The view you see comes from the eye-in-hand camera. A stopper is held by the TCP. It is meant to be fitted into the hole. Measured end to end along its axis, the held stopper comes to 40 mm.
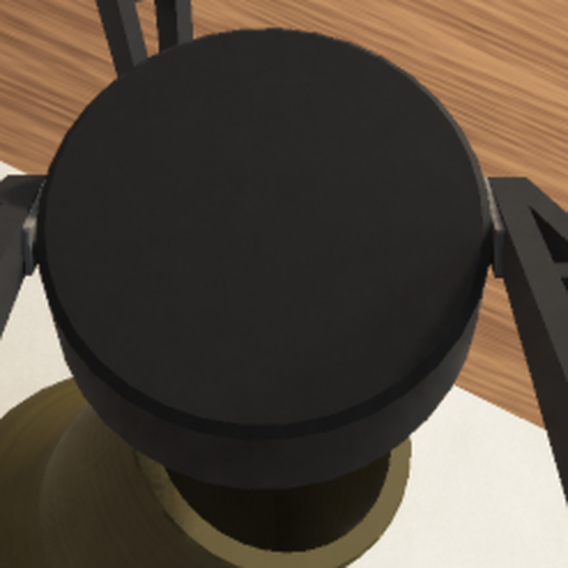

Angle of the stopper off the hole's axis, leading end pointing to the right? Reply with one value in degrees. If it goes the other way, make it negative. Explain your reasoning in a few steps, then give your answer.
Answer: Leading end at (269, 374)
30 mm back along its center line: (265, 257)
If it were straight, that would be at (376, 265)
The difference has a component of 104.3 px to the left
At about 9.08 px/mm, that's 104.3 / 9.08 = 11.5 mm
Its rear end leans asin(11.5 / 30) = 23° that way, so its leading end points to the right
=> 23
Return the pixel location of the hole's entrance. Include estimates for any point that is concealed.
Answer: (273, 416)
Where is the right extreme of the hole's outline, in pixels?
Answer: (391, 434)
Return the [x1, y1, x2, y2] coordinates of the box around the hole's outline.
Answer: [150, 293, 391, 552]
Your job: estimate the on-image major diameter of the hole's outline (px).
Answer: 269
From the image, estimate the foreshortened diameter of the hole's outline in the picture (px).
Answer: 229
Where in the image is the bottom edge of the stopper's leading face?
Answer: (269, 480)
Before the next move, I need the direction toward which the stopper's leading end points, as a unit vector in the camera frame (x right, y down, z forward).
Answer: [0.01, 0.64, 0.77]
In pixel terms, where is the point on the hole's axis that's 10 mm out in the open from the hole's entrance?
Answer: (304, 387)
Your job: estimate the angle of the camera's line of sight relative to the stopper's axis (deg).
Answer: 23
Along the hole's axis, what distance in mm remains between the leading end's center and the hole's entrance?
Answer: 12.8 mm
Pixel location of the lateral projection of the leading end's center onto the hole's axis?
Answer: (313, 378)
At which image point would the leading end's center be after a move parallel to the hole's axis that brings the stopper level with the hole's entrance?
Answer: (231, 413)
